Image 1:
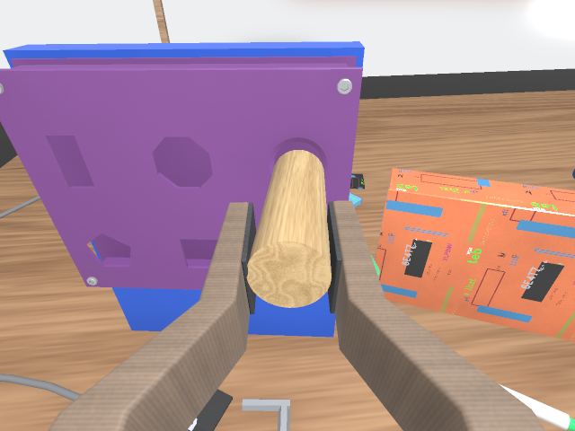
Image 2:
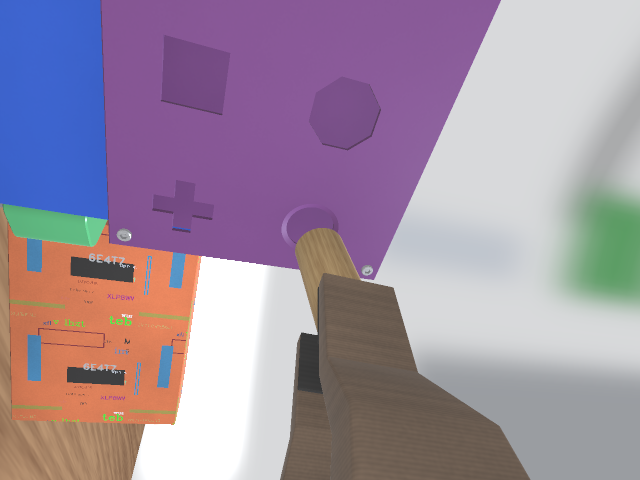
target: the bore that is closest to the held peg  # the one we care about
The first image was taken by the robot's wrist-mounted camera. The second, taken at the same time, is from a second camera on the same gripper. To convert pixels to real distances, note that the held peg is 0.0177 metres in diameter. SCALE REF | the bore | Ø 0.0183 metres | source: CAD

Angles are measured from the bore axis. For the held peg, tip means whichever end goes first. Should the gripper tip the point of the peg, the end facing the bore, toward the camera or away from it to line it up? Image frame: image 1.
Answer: Toward the camera
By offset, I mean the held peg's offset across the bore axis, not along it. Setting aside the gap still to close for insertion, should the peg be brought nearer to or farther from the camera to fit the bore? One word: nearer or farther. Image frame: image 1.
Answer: farther
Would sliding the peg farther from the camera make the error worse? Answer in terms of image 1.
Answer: No
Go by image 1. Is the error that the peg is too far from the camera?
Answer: No
